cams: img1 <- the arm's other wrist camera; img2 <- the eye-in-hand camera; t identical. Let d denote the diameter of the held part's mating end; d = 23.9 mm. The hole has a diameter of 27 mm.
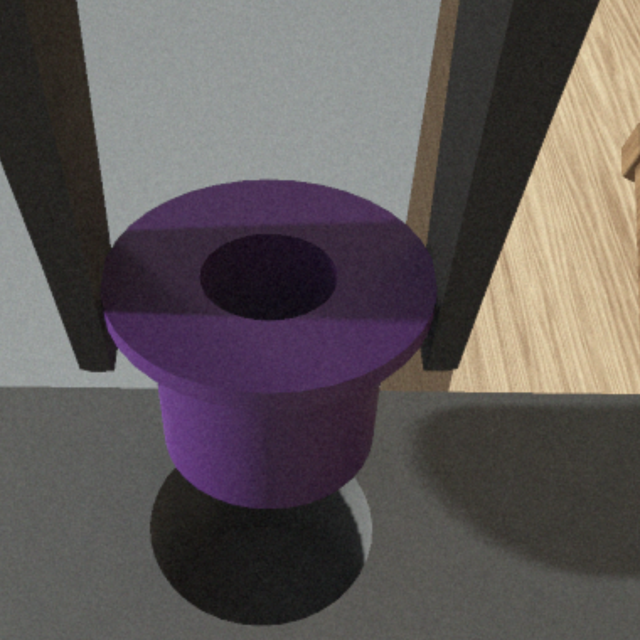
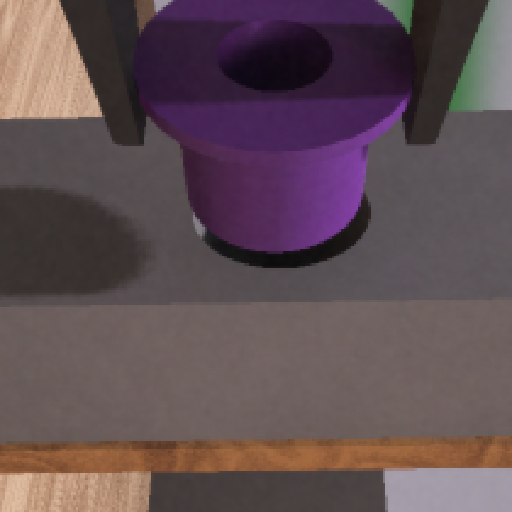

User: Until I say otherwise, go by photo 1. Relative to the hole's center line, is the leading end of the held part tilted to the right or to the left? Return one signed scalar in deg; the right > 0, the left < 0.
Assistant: +1.3
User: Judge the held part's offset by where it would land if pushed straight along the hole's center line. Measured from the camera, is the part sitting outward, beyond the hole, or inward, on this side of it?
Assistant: Outward
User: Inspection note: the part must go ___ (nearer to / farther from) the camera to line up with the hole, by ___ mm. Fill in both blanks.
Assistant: Nearer to, 7.1 mm
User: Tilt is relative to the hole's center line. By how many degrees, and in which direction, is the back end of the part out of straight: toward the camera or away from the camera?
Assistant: 8.9°, away from the camera
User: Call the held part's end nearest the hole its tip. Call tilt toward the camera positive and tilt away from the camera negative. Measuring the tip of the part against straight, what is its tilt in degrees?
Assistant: +8.9°
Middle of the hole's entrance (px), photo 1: [261, 524]
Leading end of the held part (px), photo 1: [269, 428]
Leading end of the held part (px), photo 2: [274, 185]
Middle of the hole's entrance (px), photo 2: [281, 209]
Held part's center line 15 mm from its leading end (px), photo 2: [274, 92]
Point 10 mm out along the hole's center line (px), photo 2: [280, 152]
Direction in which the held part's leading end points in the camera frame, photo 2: [0.00, 0.54, 0.84]
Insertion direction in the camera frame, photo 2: [0.02, 0.66, 0.75]
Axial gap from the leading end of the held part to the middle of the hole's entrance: 9.4 mm
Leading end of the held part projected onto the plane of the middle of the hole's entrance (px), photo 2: [276, 239]
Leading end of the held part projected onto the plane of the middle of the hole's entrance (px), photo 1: [267, 474]
